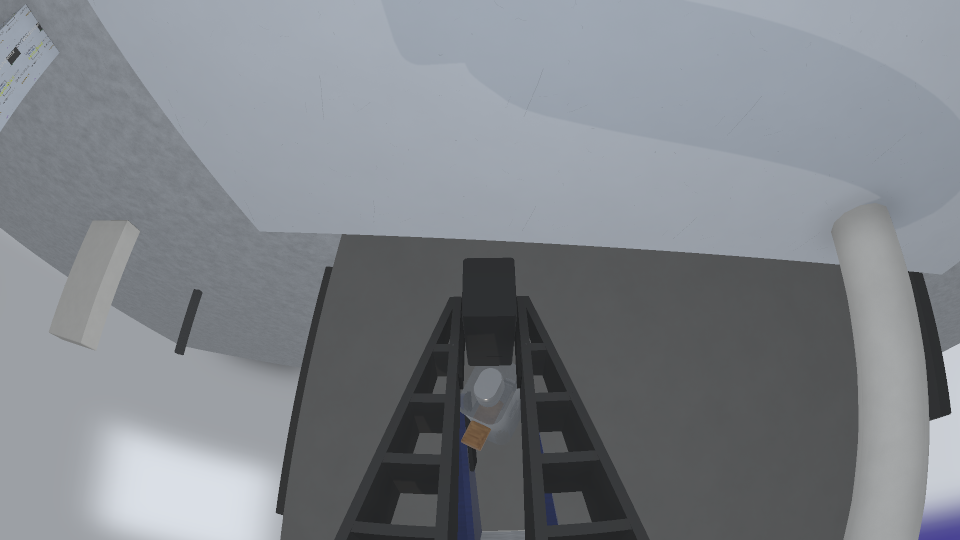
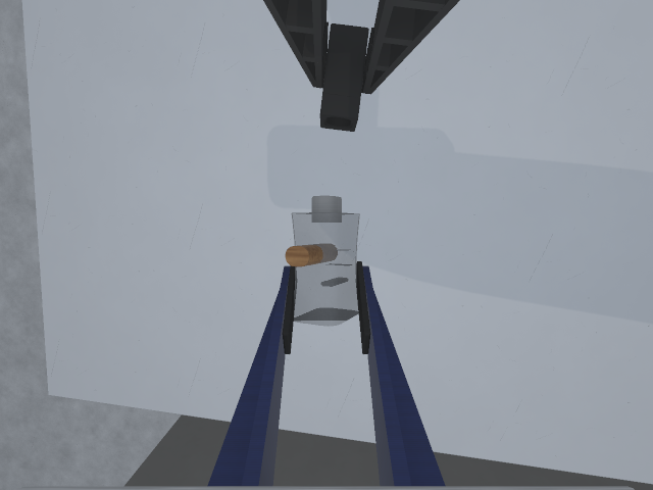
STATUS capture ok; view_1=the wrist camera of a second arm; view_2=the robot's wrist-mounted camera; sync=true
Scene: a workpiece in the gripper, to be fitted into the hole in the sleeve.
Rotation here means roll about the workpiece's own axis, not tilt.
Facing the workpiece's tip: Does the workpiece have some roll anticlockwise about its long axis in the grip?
No
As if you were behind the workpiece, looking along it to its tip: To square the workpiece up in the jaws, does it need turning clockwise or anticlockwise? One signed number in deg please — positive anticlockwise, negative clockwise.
-27
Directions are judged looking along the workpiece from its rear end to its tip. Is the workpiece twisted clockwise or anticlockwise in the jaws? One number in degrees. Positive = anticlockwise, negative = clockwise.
27
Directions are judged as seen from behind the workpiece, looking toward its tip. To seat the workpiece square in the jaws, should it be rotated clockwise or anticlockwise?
Clockwise
